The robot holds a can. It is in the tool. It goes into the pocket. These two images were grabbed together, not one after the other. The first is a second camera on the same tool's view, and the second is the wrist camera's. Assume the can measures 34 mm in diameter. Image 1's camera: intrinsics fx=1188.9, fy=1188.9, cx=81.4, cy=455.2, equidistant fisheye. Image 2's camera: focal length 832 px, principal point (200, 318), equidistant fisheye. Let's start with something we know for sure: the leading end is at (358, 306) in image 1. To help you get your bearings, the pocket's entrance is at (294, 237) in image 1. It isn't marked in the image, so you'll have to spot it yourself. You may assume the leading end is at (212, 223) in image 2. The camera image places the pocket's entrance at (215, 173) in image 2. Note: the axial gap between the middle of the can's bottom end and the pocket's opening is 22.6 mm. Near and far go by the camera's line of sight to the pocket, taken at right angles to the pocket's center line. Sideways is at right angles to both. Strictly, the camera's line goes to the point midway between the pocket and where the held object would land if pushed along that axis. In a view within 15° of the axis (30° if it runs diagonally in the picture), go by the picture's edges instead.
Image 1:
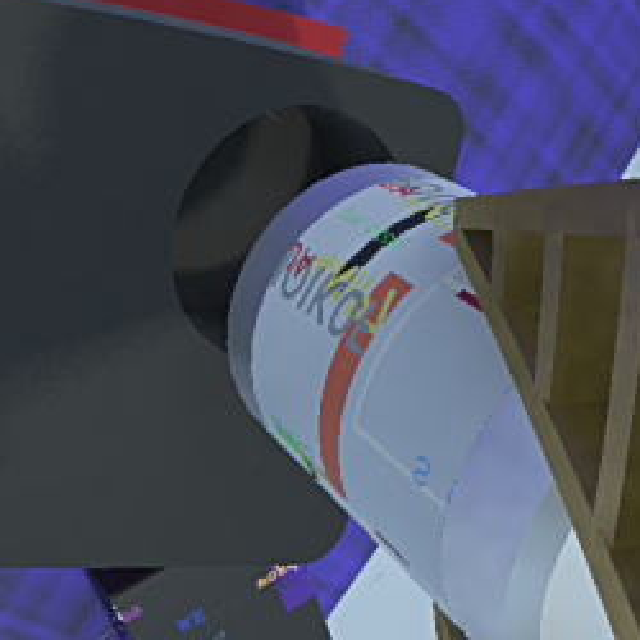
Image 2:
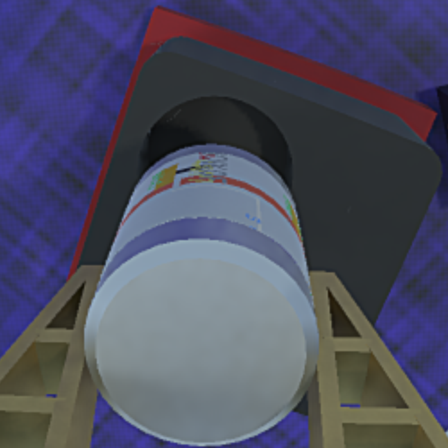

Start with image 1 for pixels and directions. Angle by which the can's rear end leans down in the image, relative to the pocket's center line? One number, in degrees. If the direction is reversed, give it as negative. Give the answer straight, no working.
2
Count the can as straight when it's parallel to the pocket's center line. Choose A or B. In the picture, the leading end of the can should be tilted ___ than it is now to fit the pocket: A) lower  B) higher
A
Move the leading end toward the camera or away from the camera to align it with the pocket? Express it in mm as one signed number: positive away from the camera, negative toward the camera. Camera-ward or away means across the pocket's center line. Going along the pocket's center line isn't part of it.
3.7
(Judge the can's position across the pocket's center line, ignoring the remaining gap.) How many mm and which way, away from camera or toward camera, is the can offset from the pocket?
3.7 mm toward the camera.
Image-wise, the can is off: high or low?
Low
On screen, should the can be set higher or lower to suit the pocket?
higher
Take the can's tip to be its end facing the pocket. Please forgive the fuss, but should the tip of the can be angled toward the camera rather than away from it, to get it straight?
Yes
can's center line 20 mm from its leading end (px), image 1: (458, 378)
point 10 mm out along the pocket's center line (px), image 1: (335, 261)
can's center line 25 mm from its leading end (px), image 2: (207, 274)
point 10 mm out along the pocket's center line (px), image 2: (213, 184)
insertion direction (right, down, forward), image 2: [0.05, -0.41, 0.91]
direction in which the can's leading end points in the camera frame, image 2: [0.04, -0.45, 0.89]
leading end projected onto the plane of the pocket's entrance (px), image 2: (215, 193)
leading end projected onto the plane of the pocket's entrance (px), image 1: (262, 246)
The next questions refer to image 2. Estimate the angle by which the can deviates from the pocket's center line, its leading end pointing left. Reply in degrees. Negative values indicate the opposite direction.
0
